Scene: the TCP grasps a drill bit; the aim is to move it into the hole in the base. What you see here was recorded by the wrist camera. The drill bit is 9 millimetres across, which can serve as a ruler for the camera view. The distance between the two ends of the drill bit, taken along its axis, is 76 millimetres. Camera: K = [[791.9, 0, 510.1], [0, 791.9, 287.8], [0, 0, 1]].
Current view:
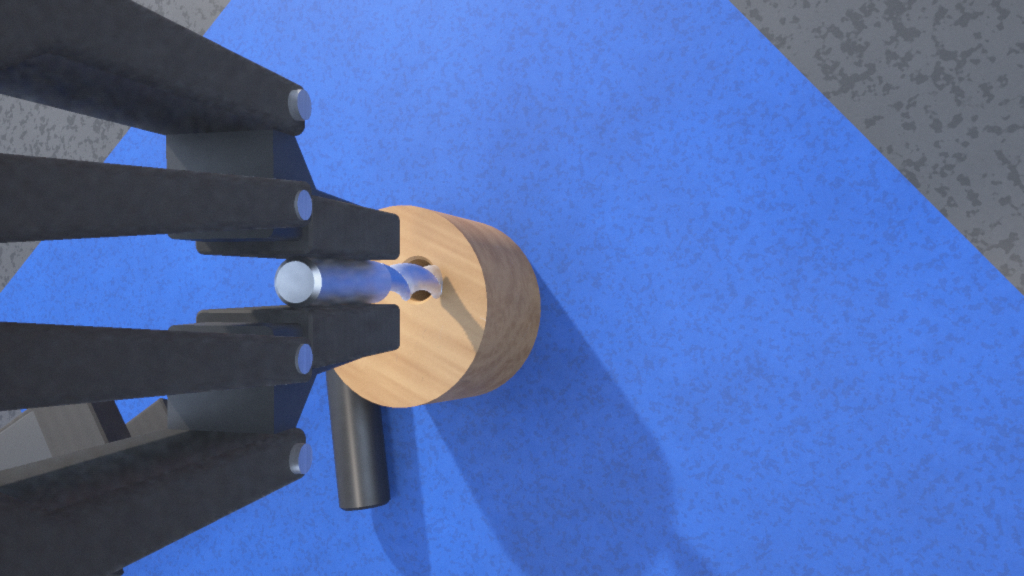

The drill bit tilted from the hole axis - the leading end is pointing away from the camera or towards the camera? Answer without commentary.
Away
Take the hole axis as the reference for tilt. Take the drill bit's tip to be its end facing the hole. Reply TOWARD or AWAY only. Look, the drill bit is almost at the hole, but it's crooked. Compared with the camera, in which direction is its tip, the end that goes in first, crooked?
AWAY
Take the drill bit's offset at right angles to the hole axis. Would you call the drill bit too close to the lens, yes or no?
Yes
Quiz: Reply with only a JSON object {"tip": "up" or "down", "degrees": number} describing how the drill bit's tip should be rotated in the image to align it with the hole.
{"tip": "down", "degrees": 2}
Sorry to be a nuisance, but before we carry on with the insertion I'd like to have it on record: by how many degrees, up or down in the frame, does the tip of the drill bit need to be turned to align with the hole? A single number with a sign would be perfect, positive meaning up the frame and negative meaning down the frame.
-2°
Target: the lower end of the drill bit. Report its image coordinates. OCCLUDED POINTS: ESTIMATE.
(435, 282)
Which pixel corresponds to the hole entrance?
(416, 280)
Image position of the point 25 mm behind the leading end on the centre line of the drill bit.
(401, 282)
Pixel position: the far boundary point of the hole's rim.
(398, 278)
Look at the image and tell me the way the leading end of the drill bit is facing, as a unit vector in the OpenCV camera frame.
[0.23, -0.01, 0.97]
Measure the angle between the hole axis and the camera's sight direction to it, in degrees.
33
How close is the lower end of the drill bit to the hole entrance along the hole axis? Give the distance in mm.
1.7 mm
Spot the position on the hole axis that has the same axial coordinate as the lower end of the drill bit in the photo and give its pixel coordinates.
(413, 279)
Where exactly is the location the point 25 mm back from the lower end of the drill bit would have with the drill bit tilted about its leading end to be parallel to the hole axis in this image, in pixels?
(380, 276)
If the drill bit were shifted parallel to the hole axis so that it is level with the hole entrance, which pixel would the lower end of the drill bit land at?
(438, 282)
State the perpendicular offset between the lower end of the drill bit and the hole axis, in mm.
7.1
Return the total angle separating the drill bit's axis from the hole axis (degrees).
13
